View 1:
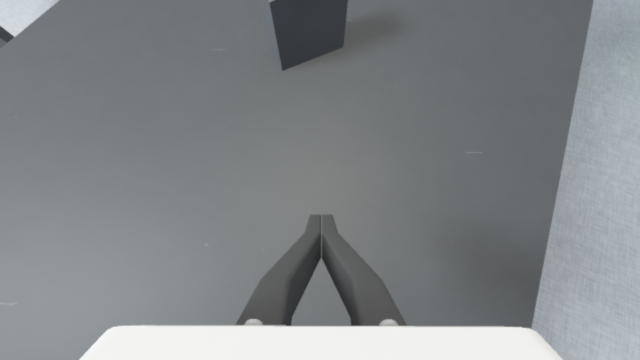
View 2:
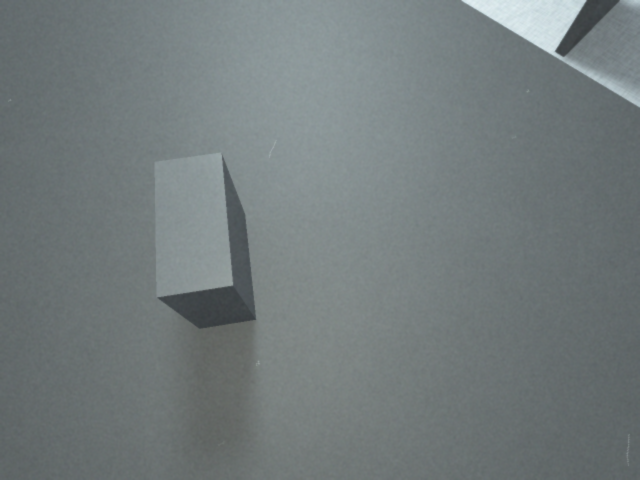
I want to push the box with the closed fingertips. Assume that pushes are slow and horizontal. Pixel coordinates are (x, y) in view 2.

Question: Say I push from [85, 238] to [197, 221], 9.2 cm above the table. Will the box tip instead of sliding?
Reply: Yes.
